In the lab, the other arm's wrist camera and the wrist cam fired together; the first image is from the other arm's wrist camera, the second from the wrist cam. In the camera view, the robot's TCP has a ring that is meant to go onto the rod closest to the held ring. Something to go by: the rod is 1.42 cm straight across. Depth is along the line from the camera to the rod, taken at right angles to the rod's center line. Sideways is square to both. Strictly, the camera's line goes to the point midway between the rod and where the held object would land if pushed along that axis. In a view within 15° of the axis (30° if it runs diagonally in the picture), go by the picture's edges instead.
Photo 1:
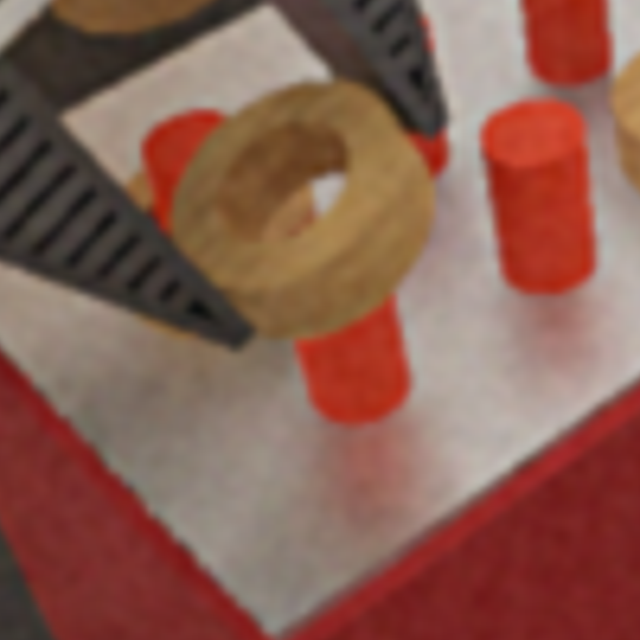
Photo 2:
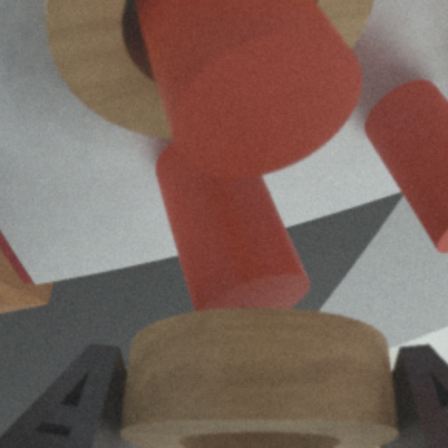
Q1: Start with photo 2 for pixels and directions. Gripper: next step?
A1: Tilt the ring's back end 18.7° right and 4.8° farther from the camera, pivoting on its leading end. Move the ring 1.7 mm right and 2.3 mm closer to the camera. Then guide it straight on.
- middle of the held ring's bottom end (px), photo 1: [323, 234]
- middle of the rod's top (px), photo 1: [329, 255]
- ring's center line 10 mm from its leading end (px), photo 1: [286, 186]
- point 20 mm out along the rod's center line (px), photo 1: [300, 129]
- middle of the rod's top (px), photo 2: [255, 304]
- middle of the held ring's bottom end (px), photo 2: [259, 356]
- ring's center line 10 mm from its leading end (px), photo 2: [259, 435]
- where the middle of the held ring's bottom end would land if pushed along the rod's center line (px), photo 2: [243, 314]
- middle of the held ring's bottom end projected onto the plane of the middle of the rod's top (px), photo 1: [331, 270]
